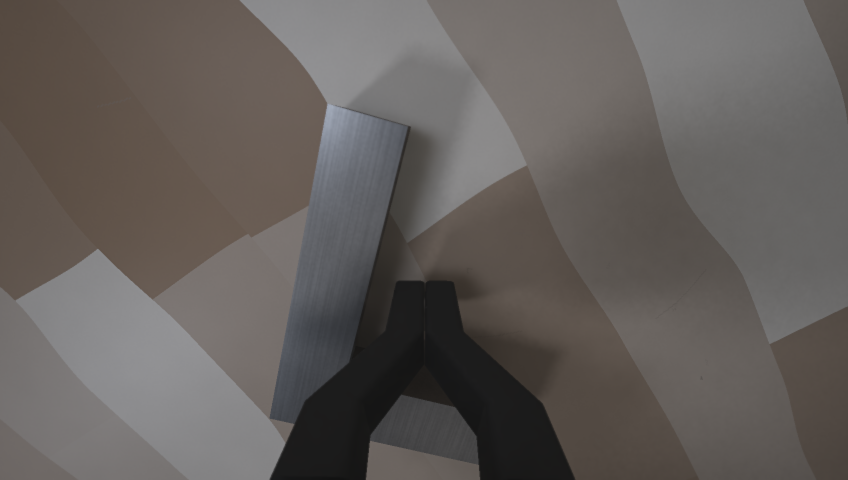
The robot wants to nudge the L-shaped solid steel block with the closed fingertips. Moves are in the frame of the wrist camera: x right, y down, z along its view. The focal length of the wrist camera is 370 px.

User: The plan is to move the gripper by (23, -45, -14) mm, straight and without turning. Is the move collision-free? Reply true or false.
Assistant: true

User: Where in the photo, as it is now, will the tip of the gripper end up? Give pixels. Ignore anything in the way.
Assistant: (501, 160)

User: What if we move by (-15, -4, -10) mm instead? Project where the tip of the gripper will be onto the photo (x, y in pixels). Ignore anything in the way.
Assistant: (376, 295)
